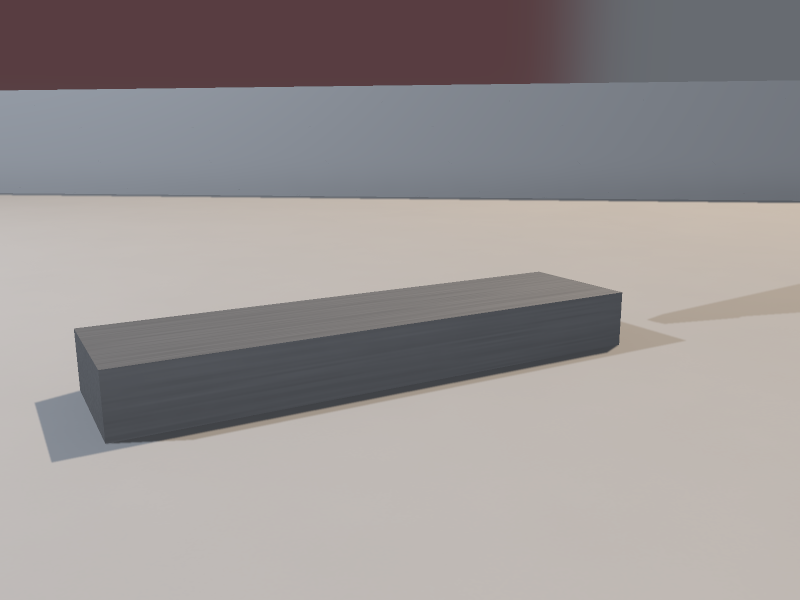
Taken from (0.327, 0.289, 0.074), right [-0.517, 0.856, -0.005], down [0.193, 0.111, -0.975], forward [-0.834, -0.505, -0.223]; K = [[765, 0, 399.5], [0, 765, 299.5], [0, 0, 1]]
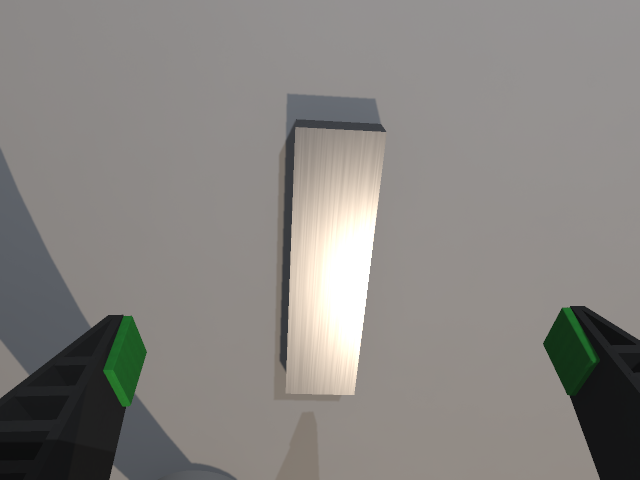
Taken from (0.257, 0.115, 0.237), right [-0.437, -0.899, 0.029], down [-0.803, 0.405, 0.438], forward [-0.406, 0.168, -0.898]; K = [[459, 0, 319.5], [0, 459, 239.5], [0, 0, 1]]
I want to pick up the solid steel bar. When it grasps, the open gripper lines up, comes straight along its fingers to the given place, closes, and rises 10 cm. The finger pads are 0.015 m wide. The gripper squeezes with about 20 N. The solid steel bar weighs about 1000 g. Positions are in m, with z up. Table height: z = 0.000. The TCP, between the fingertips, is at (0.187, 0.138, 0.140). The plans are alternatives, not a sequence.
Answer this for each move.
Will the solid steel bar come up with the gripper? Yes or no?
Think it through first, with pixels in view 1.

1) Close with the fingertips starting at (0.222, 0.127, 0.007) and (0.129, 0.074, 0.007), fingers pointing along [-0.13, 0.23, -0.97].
Open fingertips: (48, 412) and (184, 308)
Their height above the table: 0.007 m
Way in: clear.
The fingers overlap it by 0.014 m from their tips.
They meet a corner or a slope.
That's too steep for friction to hold.
Answer: No

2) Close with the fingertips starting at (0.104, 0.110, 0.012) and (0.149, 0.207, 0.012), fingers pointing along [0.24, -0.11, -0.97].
Open fingertips: (299, 293) and (482, 363)
Their height above the table: 0.012 m
Way in: clear.
The fingers overlap it by 0.009 m from their tips.
Width at the pads: 0.043 m
Once gripped, the pads press on it head-on.
Weight: about 1000 g
Center of mass: (373, 337)
The pads can hold that.
Answer: Yes

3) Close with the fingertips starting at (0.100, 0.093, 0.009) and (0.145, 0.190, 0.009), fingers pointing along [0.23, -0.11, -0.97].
Open fingertips: (271, 294) and (431, 361)
Their height above the table: 0.009 m
Way in: clear.
The fingers overlap it by 0.012 m from their tips.
Width at the pads: 0.043 m
Once gripped, the pads press on it head-on.
Weight: about 1000 g
Center of mass: (373, 337)
The pads can hold that.
Answer: Yes

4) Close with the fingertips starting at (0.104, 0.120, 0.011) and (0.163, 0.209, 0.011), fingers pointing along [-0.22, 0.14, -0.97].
Open fingertips: (322, 299) and (466, 384)
Their height above the table: 0.011 m
Way in: clear.
The fingers overlap it by 0.010 m from their tips.
Width at the pads: 0.044 m
Once gripped, the pads press on it head-on.
Weight: about 1000 g
Center of mass: (373, 337)
The pads can hold that.
Answer: Yes

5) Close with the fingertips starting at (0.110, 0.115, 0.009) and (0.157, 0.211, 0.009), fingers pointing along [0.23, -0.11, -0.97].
Open fingertips: (301, 306) and (482, 386)
Their height above the table: 0.009 m
Way in: clear.
The fingers overlap it by 0.012 m from their tips.
Width at the pads: 0.044 m
Once gripped, the pads press on it head-on.
Weight: about 1000 g
Center of mass: (373, 337)
The pads can hold that.
Answer: Yes
